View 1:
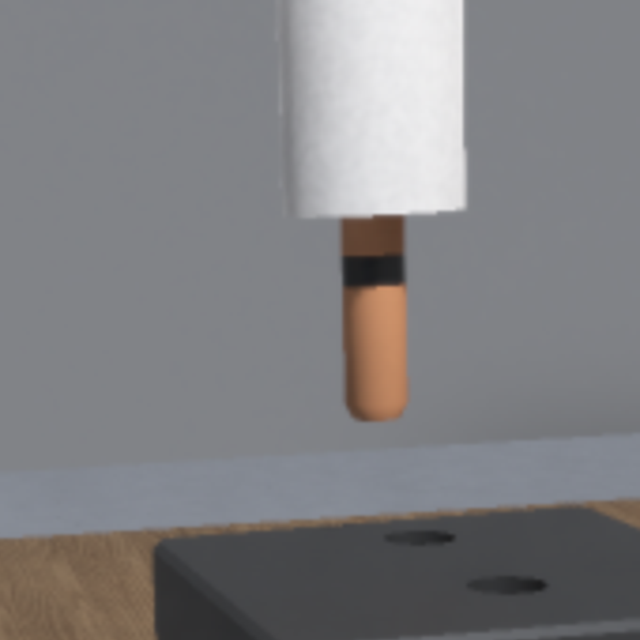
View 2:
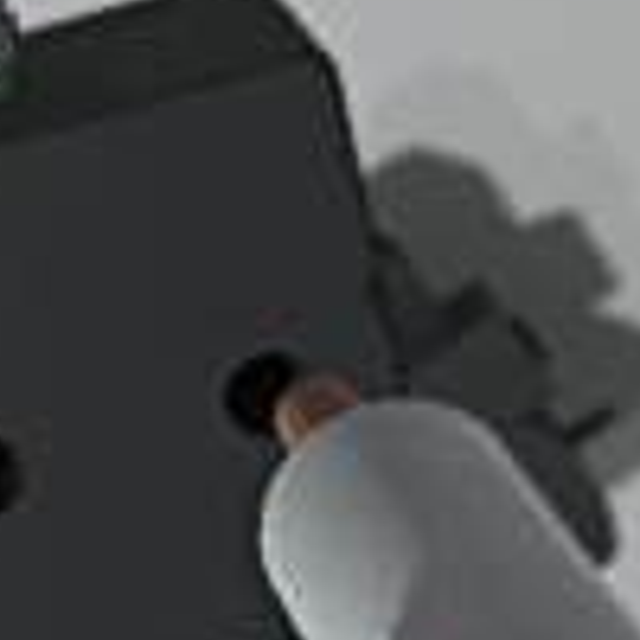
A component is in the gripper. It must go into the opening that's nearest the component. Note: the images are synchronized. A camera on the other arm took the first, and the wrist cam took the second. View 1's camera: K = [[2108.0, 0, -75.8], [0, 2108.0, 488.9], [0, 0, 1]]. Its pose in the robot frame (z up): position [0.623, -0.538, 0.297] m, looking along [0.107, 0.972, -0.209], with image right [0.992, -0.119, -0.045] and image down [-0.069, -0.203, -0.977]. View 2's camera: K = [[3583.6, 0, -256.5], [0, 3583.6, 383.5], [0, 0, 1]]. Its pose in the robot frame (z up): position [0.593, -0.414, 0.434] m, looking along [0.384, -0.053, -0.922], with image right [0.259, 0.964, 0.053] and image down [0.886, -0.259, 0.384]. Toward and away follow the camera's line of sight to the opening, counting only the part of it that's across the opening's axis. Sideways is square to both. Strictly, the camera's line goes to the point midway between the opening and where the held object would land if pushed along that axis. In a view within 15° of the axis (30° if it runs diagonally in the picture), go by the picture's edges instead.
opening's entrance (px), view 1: (419, 537)
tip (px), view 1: (376, 418)
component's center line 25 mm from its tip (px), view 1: (369, 56)
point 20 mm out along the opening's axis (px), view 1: (415, 254)
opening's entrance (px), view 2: (270, 395)
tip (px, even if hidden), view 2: (312, 407)
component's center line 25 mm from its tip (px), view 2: (455, 619)
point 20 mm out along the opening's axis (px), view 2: (363, 550)
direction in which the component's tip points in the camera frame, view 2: [-0.10, -0.37, 0.92]
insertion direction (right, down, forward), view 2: [-0.09, -0.37, 0.93]
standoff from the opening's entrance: 9 mm
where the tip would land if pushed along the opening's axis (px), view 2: (274, 345)
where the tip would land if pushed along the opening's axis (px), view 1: (378, 538)
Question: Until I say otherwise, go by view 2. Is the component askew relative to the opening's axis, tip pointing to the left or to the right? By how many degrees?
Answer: left, 1 deg
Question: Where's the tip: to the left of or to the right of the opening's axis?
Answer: right
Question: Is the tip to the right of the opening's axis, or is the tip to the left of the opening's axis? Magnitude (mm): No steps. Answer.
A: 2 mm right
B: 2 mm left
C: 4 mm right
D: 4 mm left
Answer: A
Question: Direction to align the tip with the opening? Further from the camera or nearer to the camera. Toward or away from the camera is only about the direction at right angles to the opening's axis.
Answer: further
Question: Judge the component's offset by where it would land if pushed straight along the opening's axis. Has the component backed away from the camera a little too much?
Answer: No
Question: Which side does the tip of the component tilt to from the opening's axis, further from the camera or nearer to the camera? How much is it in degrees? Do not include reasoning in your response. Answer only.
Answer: nearer, 1 deg
